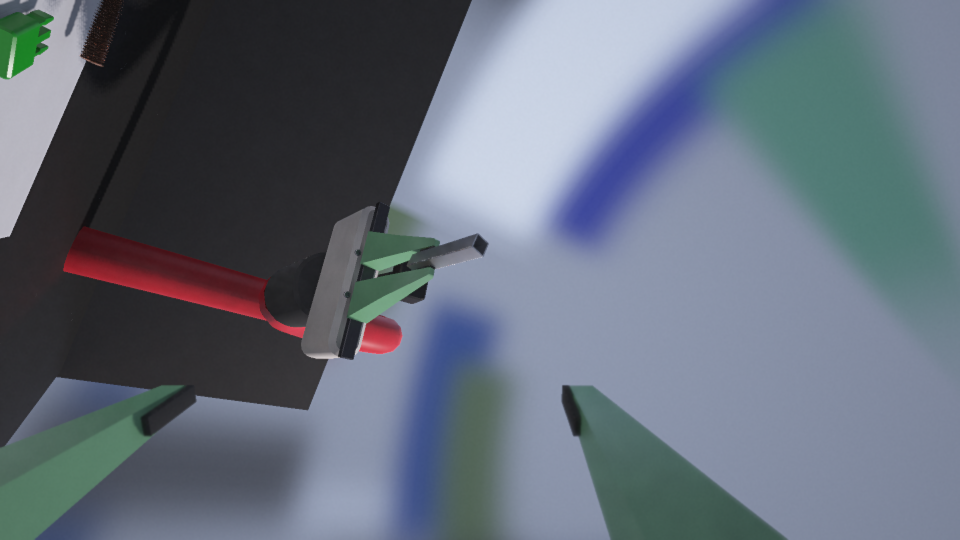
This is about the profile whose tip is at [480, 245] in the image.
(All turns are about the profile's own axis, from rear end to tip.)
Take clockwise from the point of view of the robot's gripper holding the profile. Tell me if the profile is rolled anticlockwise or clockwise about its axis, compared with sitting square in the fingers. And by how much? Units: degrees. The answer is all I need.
anticlockwise, 16°

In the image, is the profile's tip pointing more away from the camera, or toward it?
toward
